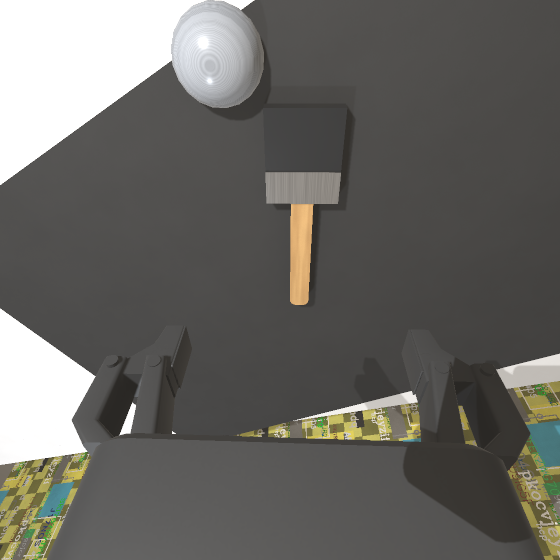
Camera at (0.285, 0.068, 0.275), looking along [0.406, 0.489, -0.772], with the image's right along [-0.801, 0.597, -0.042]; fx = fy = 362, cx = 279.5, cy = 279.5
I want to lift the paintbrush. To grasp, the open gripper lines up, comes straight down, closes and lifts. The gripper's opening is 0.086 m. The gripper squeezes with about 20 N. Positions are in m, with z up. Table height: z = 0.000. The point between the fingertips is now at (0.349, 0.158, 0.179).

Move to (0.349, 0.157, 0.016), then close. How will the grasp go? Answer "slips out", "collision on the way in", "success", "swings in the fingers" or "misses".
misses
